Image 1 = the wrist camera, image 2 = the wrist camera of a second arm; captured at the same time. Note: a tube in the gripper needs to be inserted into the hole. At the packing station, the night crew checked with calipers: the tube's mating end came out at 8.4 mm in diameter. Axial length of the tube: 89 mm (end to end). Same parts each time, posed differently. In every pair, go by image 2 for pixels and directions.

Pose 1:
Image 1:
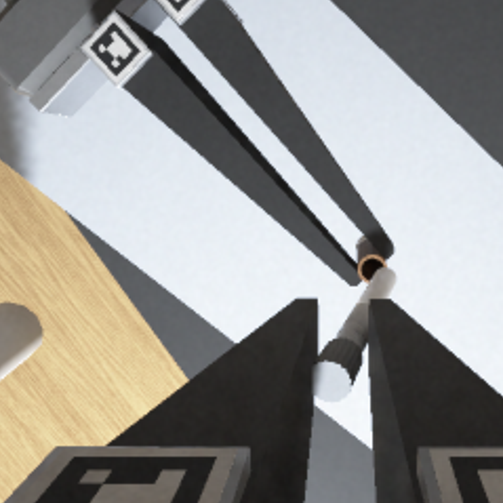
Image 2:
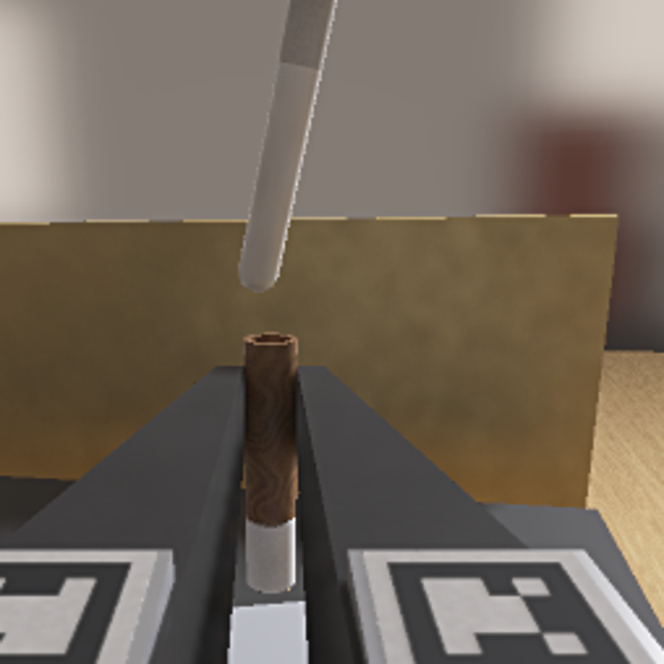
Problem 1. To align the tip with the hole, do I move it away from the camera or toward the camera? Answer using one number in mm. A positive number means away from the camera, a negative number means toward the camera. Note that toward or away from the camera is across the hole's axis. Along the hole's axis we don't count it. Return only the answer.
-3.5

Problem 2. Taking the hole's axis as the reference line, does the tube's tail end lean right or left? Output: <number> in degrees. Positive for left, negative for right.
-12

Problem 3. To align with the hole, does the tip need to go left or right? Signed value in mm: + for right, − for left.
3.3
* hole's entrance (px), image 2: (270, 338)
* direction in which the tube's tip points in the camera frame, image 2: [-0.21, 0.91, 0.36]

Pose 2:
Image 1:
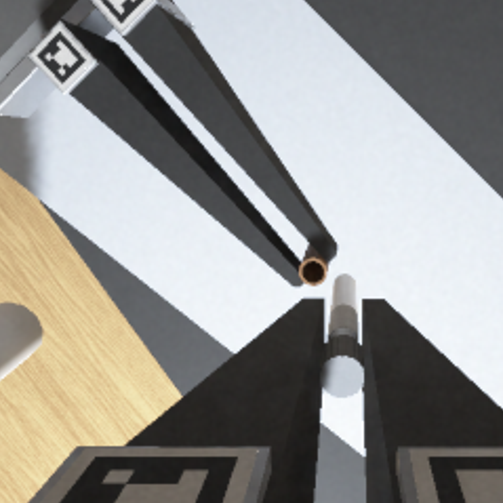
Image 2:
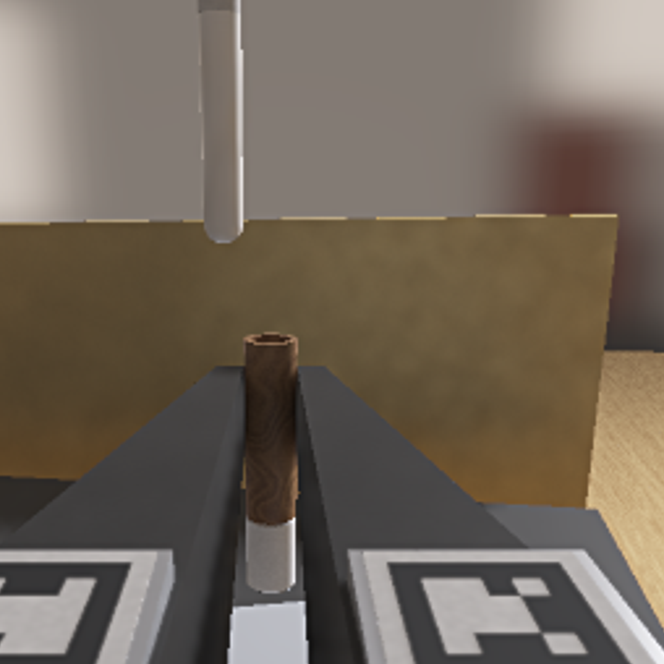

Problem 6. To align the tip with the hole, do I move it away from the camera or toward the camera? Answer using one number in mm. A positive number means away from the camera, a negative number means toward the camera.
-8.2

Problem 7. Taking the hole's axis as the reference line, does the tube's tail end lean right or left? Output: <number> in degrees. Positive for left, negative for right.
0

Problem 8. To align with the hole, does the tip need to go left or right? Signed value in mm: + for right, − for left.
9.7
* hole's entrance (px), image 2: (270, 338)
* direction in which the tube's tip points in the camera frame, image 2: [0.00, 0.96, 0.29]

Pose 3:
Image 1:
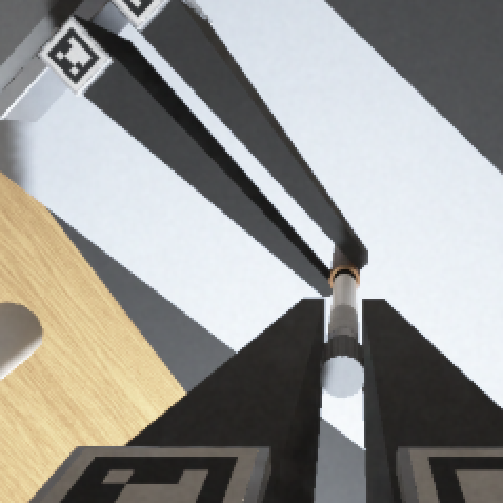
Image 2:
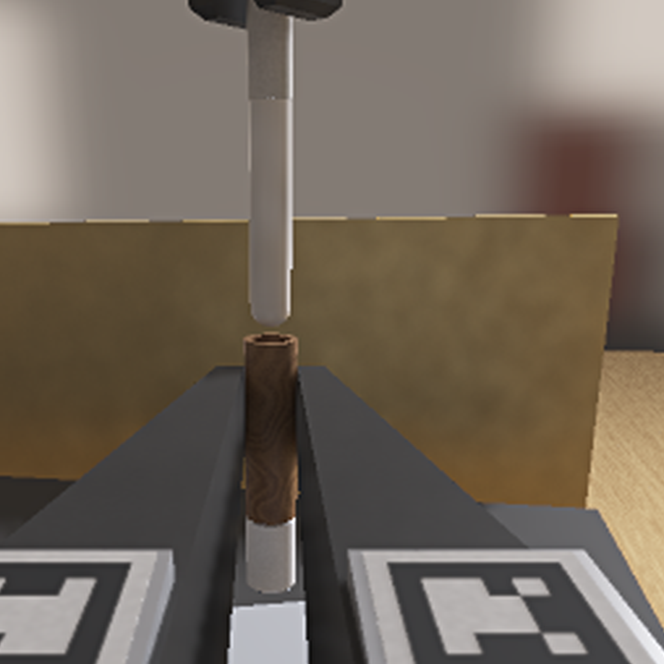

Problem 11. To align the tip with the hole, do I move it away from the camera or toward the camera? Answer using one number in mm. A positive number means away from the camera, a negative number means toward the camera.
0.0

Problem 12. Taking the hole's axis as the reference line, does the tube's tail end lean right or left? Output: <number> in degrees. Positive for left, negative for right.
0

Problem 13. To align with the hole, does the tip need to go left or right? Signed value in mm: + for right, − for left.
0.0
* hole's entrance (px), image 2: (270, 338)
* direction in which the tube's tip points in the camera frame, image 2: [0.00, 0.96, 0.29]

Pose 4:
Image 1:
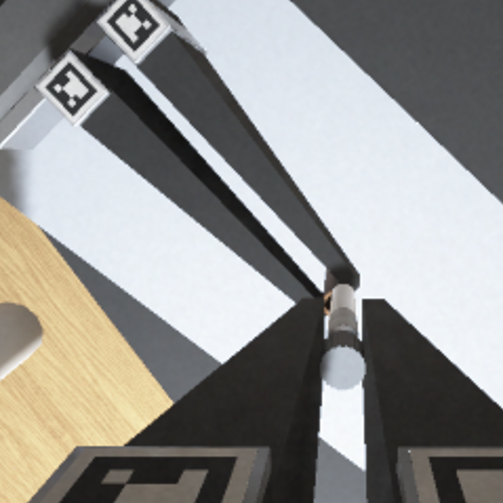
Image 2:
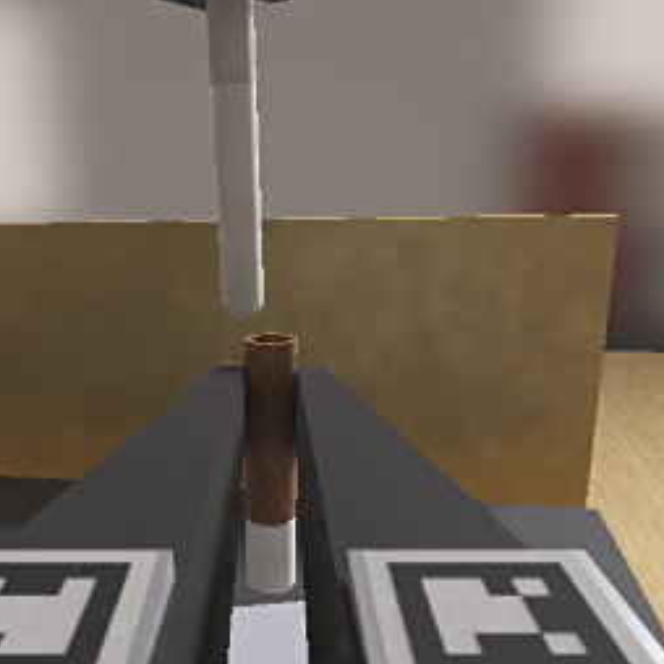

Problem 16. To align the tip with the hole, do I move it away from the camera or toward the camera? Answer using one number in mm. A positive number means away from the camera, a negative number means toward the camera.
2.7

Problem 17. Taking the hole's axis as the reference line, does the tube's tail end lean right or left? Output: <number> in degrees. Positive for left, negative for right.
2

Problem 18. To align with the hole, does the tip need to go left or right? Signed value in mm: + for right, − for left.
5.6
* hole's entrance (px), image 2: (270, 338)
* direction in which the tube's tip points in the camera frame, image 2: [0.03, 0.94, 0.33]
